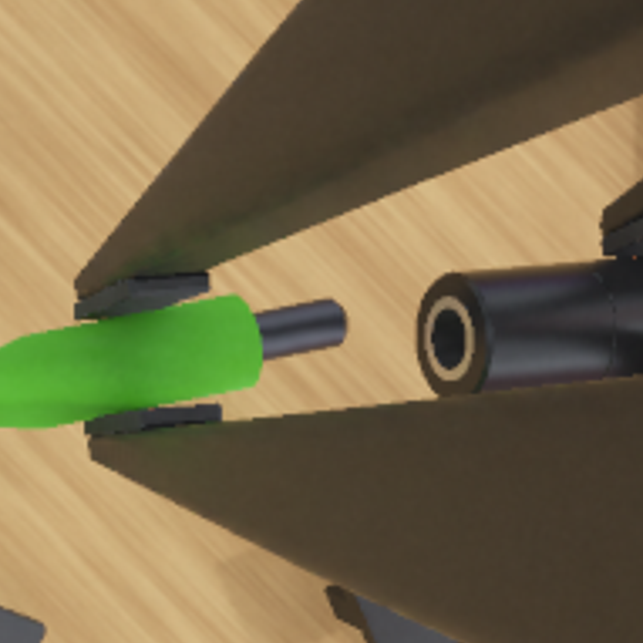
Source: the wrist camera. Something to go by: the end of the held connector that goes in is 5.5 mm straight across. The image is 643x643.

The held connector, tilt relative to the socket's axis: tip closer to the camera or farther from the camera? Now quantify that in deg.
0 deg
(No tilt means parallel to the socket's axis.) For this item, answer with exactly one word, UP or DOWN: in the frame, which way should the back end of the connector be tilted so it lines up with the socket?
UP
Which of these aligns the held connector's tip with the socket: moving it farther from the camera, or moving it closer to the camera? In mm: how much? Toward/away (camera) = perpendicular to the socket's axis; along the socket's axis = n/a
11.3 mm closer
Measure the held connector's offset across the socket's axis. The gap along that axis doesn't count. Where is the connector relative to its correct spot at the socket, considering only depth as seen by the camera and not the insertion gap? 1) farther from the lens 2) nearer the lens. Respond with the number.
1
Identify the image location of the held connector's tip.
(339, 320)
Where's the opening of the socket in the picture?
(449, 338)
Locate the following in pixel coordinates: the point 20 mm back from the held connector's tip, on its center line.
(158, 357)
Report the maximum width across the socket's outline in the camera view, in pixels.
62
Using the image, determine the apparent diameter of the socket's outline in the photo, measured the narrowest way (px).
35
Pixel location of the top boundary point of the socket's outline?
(447, 307)
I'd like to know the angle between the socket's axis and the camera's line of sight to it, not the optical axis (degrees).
60
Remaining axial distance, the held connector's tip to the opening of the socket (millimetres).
5.4 mm
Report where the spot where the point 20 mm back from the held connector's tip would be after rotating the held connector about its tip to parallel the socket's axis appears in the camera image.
(155, 335)
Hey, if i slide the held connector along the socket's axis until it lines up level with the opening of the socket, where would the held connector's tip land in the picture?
(388, 316)
